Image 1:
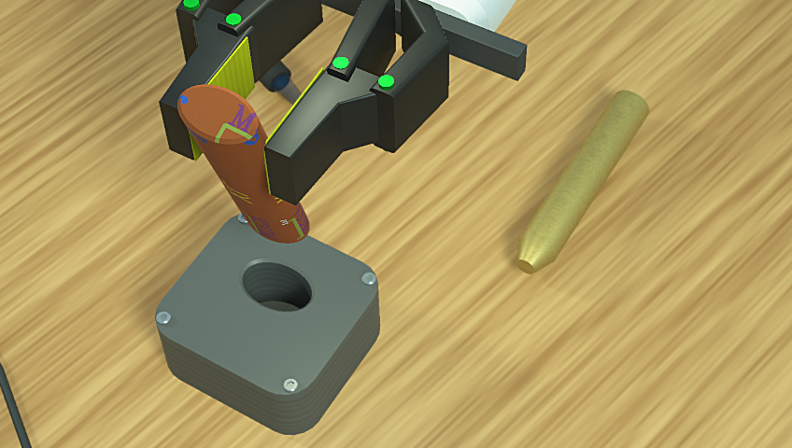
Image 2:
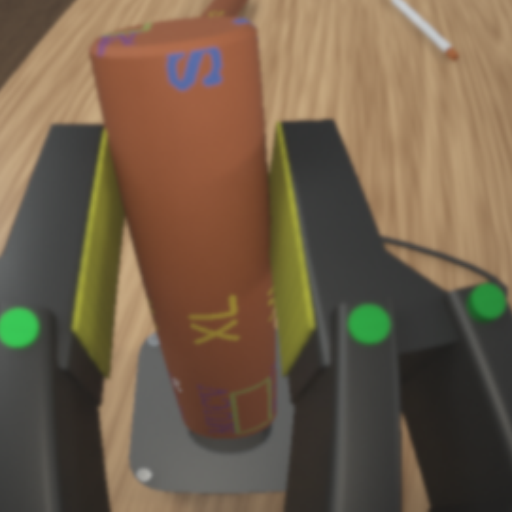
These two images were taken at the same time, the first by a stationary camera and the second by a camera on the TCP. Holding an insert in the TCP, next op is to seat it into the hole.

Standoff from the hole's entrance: 38.1 mm
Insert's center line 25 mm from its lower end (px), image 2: [221, 366]
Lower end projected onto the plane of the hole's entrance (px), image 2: [224, 434]
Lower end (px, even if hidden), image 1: [277, 219]
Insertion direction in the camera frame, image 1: [0.02, 0.59, 0.81]
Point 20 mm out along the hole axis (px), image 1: [271, 252]
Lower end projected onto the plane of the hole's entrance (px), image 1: [286, 282]
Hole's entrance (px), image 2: [231, 427]
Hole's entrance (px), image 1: [276, 284]
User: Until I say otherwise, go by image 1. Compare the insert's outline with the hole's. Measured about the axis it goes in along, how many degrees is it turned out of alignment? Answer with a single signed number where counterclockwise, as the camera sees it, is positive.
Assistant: +2 degrees
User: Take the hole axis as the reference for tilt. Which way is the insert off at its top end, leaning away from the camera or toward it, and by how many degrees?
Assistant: Toward the camera, 19°
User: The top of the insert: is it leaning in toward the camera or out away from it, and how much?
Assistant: In toward the camera, 19 degrees
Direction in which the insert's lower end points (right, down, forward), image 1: [0.09, 0.28, 0.96]
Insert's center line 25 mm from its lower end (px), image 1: [264, 197]
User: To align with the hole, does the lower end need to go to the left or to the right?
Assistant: Left
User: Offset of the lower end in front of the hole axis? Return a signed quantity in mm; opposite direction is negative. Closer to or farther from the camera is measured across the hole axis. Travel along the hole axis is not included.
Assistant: -0.5
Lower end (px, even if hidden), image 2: [229, 416]
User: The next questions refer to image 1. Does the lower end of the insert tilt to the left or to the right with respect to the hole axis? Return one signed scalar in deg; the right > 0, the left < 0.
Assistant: 7
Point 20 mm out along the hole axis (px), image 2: [234, 417]
